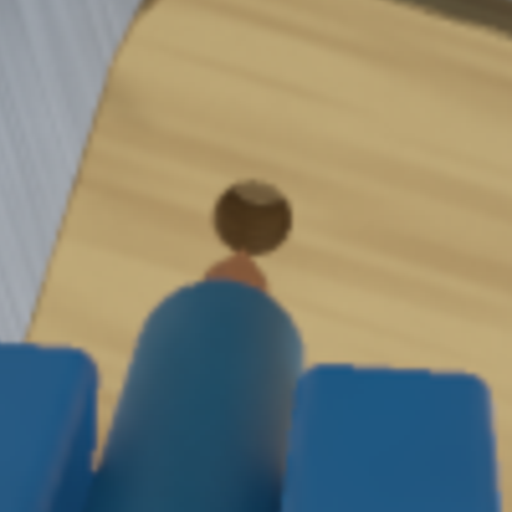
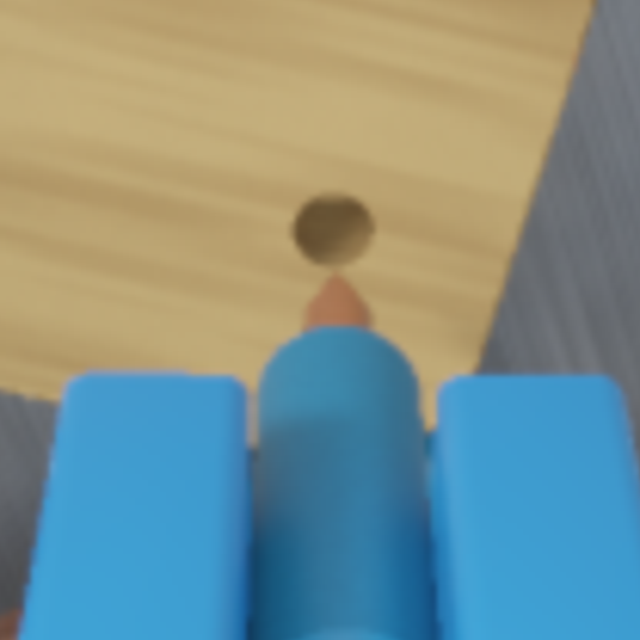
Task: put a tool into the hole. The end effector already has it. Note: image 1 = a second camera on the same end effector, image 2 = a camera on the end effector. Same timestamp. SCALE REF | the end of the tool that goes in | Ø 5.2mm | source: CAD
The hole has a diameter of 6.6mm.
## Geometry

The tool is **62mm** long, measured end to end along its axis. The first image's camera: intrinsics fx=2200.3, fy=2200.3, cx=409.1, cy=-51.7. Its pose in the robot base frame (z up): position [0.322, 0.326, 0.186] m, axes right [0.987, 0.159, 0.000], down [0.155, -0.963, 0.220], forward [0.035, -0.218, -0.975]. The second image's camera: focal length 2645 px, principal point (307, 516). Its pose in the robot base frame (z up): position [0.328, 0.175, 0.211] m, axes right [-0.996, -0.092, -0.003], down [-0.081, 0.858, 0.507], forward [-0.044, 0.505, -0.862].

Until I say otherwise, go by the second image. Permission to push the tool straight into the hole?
Yes. It's lined up and straight, so push it straight in.
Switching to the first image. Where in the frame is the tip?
(242, 254)
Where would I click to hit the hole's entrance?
(252, 218)
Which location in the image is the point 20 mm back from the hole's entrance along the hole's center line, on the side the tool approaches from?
(233, 310)
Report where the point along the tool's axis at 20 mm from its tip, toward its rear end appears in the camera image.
(220, 356)
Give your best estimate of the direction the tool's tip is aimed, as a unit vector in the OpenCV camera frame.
[0.00, -0.22, 0.98]
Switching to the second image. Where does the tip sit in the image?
(336, 276)
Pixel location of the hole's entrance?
(333, 230)
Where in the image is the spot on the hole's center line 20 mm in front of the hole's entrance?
(334, 341)
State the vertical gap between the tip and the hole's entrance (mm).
9
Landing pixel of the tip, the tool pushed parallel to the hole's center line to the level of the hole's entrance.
(336, 231)
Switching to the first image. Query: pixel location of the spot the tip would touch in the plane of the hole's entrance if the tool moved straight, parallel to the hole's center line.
(250, 217)
